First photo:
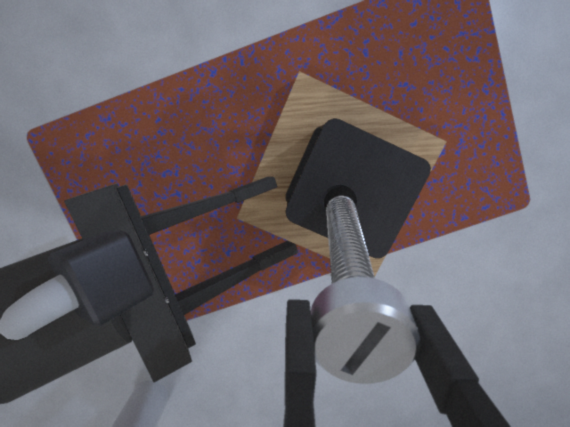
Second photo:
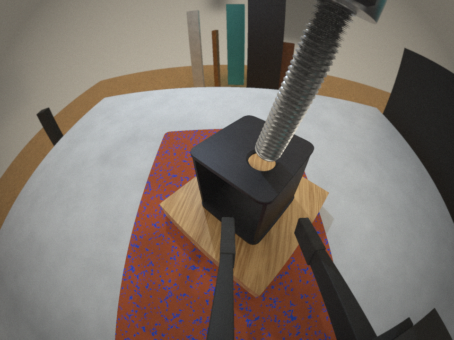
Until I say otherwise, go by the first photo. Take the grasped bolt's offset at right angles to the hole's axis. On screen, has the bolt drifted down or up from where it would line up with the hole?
Down

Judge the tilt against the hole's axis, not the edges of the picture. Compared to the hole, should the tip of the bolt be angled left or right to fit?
Left.

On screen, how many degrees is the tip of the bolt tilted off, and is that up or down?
13°, up
